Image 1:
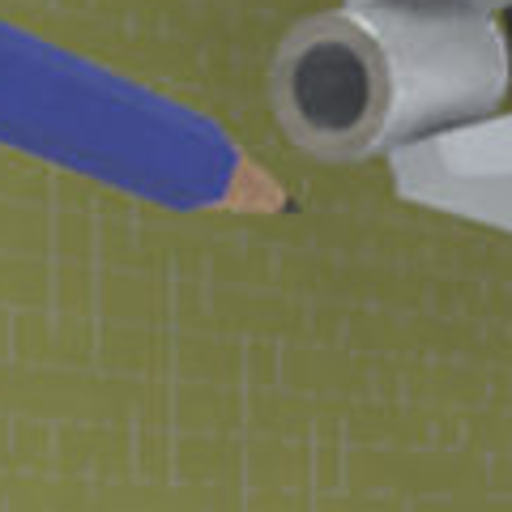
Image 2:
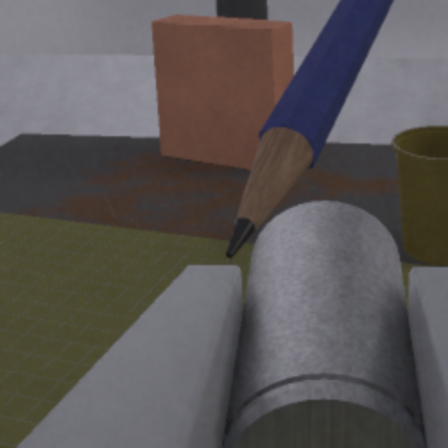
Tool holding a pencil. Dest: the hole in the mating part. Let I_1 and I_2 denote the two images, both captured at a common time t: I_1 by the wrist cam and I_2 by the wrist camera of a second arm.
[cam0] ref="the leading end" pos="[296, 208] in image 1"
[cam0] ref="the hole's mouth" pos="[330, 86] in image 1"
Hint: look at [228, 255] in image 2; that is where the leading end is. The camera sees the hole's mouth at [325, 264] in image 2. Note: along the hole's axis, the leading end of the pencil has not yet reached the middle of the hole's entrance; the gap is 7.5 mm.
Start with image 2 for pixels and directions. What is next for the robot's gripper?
Swing the pencil's rear end 15° left and 13° farther from the camera, pivoting on its leading end. Move the pencil 12.1 mm right and 5.5 mm closer to the camera. Then push it straight in.
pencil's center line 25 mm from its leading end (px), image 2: [289, 143]
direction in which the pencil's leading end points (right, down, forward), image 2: [-0.29, 0.48, -0.83]
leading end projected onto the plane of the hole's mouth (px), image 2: [221, 292]
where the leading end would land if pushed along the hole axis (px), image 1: [331, 200]
